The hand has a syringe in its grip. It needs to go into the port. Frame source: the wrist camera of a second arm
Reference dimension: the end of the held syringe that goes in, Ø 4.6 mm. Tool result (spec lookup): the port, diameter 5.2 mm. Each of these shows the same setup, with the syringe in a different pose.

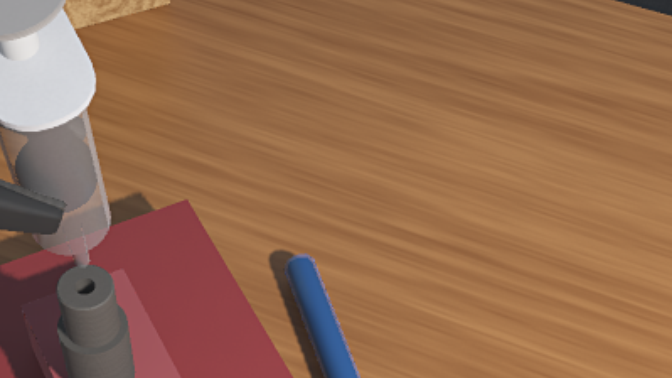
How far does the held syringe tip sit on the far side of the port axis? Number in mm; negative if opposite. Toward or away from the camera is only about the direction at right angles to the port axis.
+4
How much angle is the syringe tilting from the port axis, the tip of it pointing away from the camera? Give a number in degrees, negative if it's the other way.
+8.1
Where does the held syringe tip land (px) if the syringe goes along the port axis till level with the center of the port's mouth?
[84, 274]

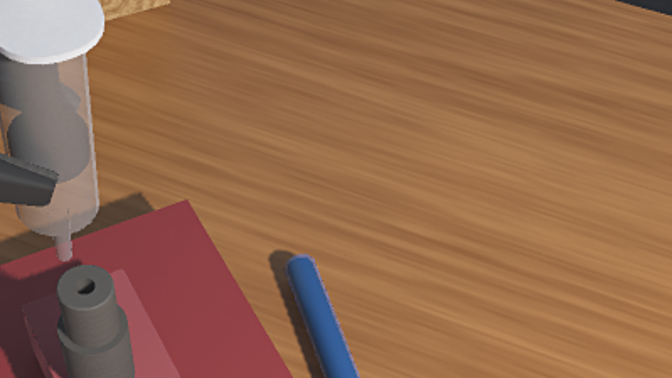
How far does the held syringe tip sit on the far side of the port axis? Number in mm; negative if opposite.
+1
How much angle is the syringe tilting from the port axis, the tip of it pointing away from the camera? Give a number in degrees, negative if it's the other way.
+1.5
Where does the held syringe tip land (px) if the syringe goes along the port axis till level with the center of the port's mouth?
[70, 285]

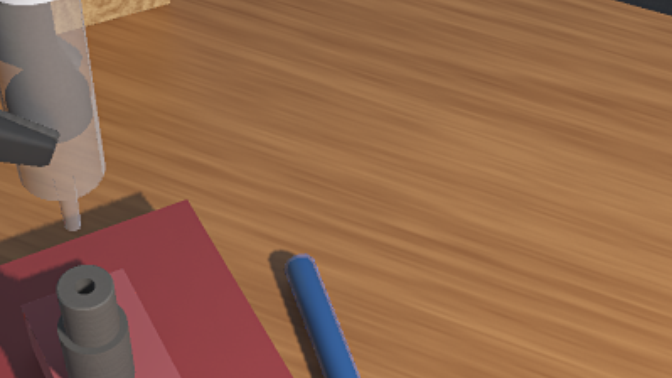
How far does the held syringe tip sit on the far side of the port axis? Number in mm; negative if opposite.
0
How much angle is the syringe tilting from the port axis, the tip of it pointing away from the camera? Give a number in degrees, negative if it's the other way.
0.0
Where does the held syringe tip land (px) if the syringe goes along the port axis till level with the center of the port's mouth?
[84, 286]
